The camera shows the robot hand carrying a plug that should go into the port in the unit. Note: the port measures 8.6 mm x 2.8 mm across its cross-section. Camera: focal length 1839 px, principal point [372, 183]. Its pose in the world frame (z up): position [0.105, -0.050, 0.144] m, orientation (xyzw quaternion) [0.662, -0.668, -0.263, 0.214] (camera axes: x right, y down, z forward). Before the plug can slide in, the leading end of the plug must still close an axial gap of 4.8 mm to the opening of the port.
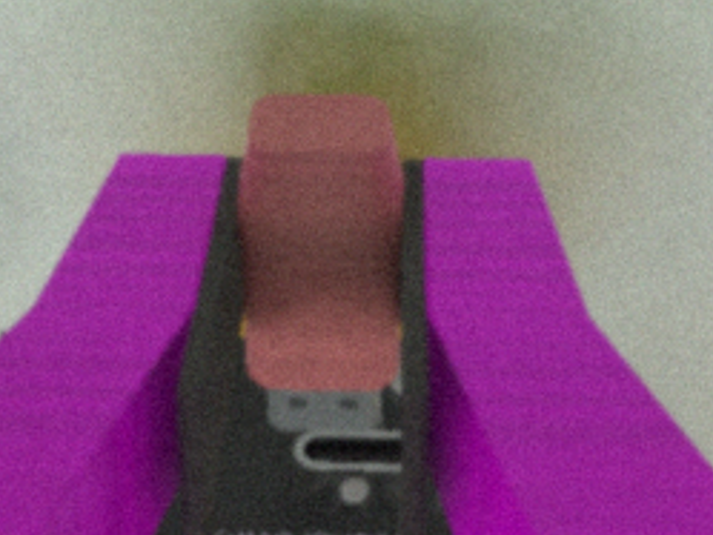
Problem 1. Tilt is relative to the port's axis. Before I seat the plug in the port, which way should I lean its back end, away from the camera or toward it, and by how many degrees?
Away from the camera, by 3.1 degrees.

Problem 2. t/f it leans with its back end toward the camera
true

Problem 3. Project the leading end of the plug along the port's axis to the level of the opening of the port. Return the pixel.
[327, 462]

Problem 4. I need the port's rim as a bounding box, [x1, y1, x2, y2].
[303, 436, 413, 464]

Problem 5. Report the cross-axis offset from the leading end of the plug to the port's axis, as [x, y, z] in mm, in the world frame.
[0.0, -2.2, -1.4]

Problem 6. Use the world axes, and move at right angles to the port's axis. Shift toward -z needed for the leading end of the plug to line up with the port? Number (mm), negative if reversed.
1.4

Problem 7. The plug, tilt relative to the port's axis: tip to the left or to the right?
Left

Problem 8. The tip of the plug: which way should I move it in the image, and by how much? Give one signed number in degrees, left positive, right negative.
-1.9°

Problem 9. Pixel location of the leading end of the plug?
[325, 420]

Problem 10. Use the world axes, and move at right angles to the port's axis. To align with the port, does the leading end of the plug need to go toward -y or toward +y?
-y

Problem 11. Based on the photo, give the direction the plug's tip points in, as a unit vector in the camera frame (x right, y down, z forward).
[-0.01, 0.74, 0.68]

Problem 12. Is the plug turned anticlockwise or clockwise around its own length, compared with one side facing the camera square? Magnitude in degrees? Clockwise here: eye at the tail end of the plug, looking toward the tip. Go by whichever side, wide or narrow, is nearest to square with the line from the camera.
2.8° clockwise

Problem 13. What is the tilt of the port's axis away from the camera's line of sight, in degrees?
42.3

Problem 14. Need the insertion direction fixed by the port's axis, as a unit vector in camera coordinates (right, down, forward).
[0.03, 0.77, 0.64]

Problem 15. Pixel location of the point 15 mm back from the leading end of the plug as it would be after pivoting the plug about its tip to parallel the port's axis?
[314, 271]

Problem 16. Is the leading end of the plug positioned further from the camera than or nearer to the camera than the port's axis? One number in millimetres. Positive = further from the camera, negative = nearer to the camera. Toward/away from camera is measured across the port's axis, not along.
-1.1

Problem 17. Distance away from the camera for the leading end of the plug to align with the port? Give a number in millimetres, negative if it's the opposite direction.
1.1

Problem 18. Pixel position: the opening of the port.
[358, 450]

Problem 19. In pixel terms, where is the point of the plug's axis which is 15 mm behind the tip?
[322, 278]

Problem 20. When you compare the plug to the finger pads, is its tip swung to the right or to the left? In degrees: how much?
0.0°
